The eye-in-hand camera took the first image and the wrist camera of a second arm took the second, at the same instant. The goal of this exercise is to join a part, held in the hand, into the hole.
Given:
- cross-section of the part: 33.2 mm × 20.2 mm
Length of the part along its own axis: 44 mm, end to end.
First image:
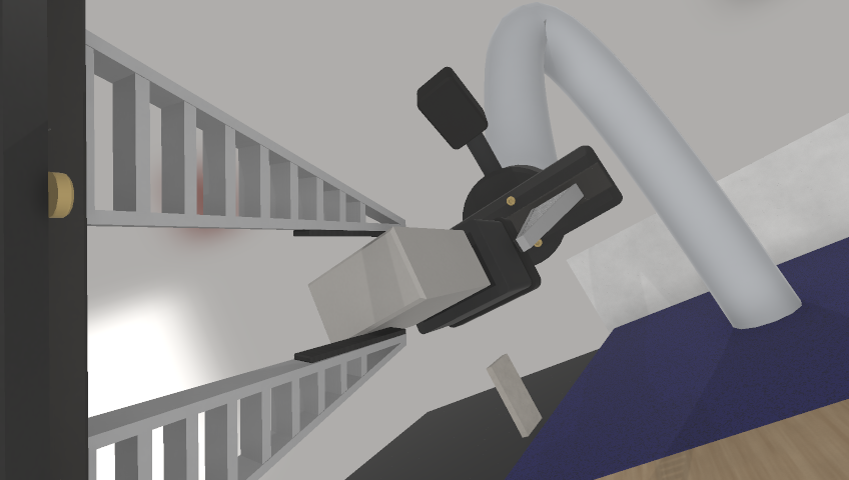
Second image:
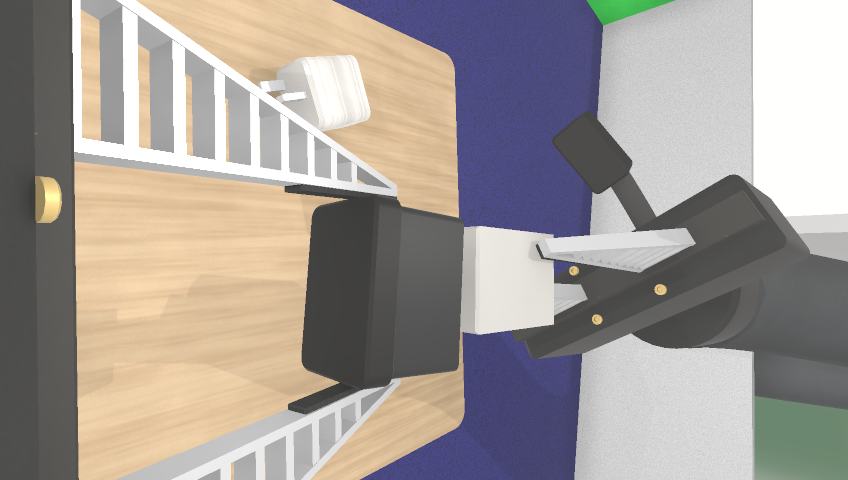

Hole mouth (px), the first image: (446, 278)
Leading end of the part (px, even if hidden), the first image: (439, 279)
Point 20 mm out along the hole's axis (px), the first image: (416, 283)
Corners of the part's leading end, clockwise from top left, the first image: (395, 275), (463, 234), (488, 283), (416, 321)
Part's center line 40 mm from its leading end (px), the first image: (369, 290)
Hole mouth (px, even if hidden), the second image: (426, 291)
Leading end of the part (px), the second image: (453, 278)
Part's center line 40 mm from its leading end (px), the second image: (525, 278)
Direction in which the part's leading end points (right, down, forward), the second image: [-0.74, -0.06, -0.67]
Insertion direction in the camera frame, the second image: [-0.75, -0.11, -0.66]
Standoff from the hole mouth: 12.5 mm
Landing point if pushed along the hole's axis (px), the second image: (424, 276)
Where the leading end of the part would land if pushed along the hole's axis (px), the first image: (456, 276)
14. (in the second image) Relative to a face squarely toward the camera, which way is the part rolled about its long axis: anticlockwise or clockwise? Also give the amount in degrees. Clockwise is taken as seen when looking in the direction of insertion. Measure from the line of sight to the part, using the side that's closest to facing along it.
Anticlockwise, 2°
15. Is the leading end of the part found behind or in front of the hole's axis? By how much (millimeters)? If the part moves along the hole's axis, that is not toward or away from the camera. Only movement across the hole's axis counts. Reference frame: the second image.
Behind, 1.2 mm
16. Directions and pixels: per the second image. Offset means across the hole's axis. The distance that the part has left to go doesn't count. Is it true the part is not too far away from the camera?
No
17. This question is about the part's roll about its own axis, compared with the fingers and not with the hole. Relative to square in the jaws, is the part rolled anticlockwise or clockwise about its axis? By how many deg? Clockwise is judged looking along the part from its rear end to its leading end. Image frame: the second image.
Anticlockwise, 29°
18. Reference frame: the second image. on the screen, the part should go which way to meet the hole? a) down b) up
a
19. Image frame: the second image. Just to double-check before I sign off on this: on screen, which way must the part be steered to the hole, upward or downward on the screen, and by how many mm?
Downward, 4.3 mm
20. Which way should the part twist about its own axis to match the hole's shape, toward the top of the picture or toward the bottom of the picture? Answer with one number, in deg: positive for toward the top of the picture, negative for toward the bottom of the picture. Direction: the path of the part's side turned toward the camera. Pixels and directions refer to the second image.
1
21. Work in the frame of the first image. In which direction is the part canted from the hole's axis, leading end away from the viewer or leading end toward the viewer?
Away
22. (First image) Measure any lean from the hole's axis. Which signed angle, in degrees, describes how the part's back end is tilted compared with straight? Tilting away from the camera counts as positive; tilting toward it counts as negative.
-3°
